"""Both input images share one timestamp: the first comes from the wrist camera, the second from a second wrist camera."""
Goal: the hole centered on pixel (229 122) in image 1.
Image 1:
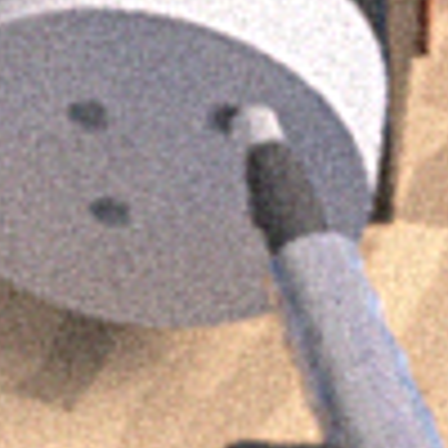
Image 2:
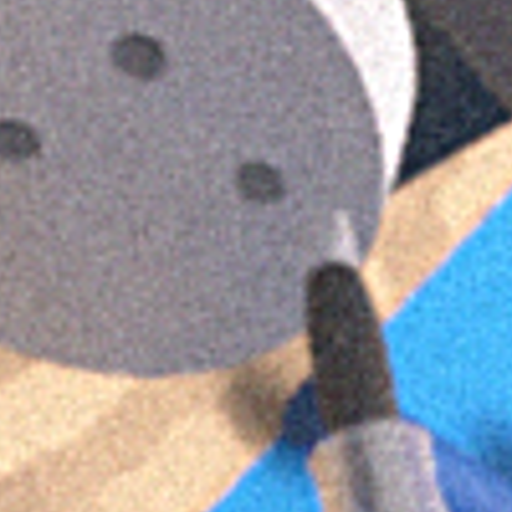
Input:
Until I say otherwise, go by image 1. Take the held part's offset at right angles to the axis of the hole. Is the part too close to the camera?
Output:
Yes.

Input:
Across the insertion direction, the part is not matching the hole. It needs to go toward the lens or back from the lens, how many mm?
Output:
Back from the lens, 6.9 mm.

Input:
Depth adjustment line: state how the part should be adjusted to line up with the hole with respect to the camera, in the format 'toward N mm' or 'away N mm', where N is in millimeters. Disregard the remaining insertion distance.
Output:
away 6.9 mm

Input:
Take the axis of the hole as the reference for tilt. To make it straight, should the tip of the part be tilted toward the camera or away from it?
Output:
The tip should be tilted 12° toward the camera.

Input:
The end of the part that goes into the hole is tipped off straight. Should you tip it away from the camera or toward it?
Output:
toward

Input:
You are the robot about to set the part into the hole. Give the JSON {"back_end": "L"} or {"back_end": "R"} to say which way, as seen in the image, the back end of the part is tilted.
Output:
{"back_end": "R"}

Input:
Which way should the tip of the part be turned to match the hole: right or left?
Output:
Right

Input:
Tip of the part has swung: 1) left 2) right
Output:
1

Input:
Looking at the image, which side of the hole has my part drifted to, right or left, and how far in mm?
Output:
Right, 2.6 mm
